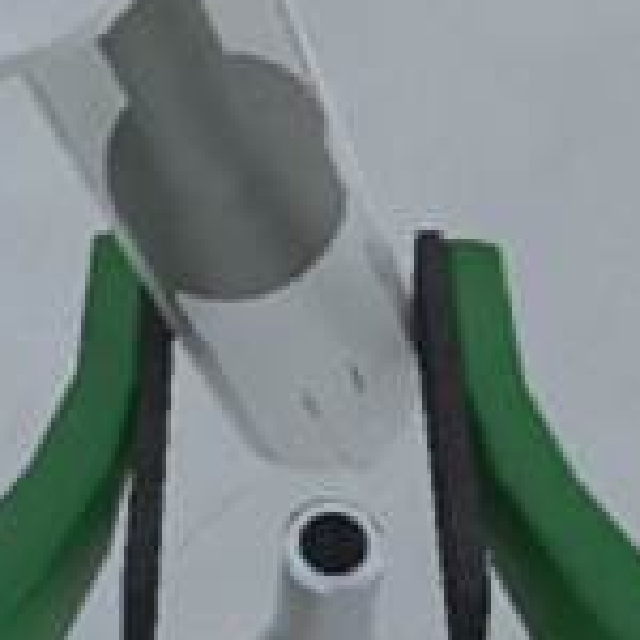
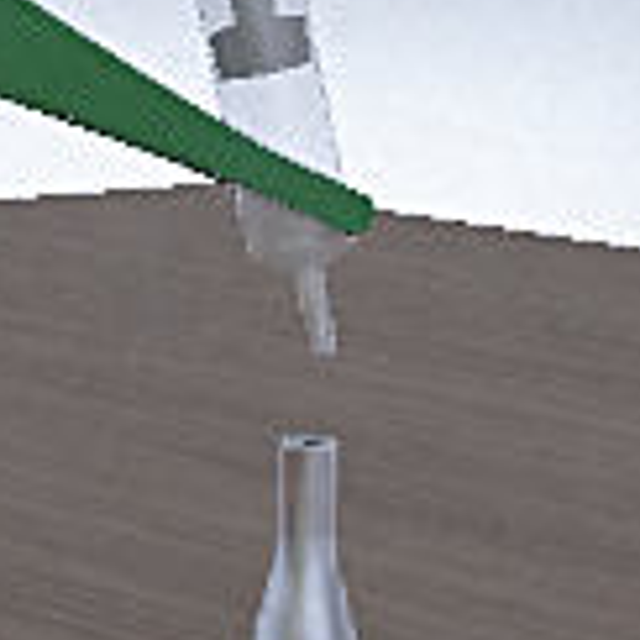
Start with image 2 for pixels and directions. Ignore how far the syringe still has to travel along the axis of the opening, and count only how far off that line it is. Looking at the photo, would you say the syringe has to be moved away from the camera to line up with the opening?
Yes
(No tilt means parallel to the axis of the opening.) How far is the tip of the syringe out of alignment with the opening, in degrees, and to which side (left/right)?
13 degrees, right
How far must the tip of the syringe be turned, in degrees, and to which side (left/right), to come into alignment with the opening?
13 degrees, left
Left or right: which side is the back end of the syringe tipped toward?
Left
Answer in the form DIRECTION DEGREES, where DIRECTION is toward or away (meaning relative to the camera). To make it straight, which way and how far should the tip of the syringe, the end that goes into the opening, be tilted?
away 11
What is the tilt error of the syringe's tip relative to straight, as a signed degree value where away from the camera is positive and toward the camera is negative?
-11°
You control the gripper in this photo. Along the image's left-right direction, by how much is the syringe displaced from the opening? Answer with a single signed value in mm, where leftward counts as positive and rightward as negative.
-1.9 mm
